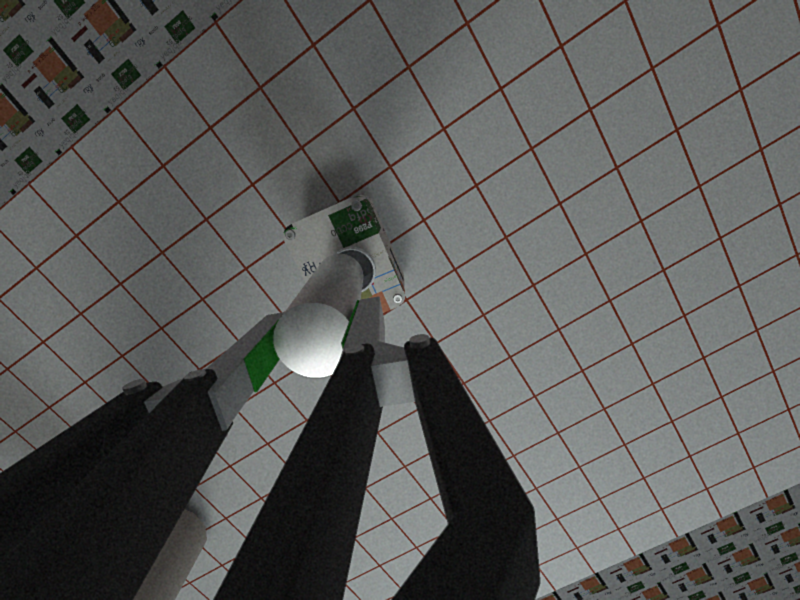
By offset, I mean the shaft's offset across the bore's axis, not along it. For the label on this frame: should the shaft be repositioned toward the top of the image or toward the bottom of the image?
Bottom

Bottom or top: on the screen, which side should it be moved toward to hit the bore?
bottom

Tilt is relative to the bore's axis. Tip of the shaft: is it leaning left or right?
Left.

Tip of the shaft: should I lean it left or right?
Right.

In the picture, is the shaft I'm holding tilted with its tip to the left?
Yes

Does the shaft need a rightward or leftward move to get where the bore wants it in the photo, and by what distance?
Rightward, 3 mm
